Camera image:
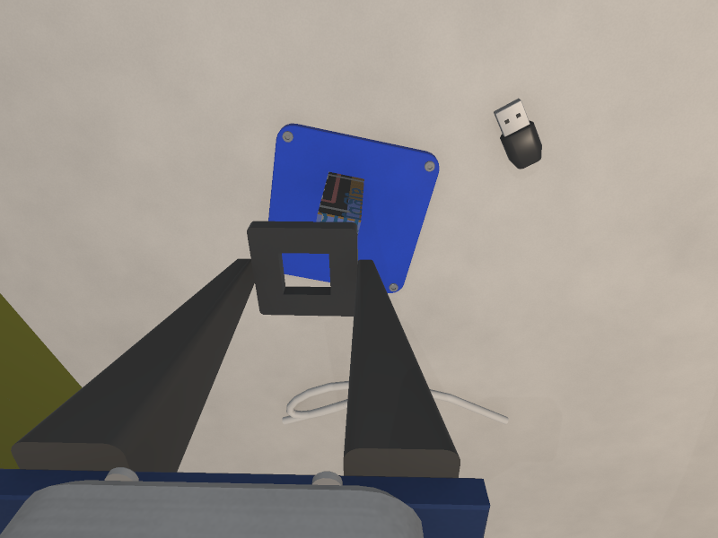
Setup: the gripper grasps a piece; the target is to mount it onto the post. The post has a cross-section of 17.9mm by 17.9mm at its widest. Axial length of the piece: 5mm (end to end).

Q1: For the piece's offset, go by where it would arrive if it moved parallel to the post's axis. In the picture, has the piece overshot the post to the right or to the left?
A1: It has overshot to the left.

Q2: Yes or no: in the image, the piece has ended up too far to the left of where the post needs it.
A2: Yes

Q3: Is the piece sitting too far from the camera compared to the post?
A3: Yes

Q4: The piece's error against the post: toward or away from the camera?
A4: Away

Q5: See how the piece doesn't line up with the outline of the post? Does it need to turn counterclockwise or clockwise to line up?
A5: clockwise
